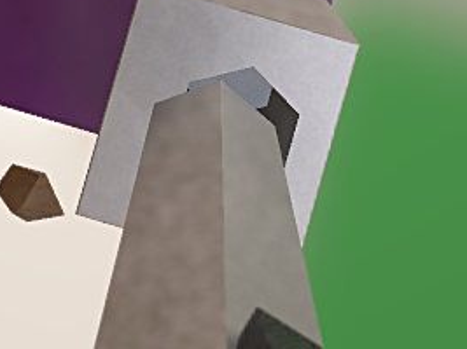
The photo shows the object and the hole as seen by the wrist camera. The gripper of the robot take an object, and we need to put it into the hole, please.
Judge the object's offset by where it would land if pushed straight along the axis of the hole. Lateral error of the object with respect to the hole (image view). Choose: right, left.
Left
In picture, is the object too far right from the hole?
No
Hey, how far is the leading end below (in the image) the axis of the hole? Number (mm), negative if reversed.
-2
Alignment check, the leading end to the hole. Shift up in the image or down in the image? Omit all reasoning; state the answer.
Down
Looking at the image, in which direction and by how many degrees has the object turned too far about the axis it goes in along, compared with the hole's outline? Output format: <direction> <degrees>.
counterclockwise 6
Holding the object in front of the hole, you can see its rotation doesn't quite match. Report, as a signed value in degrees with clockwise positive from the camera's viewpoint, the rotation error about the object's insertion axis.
-6 degrees
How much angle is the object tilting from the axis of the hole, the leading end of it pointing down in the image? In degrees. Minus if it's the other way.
0
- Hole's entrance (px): [235, 130]
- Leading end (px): [208, 149]
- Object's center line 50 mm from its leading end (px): [205, 273]
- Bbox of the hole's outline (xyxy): [173, 68, 297, 192]
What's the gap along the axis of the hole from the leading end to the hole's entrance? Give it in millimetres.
Hard to tell from nearly end-on: about 6 to 27 mm. A look from the side would settle it.
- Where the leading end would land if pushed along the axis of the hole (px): [209, 117]
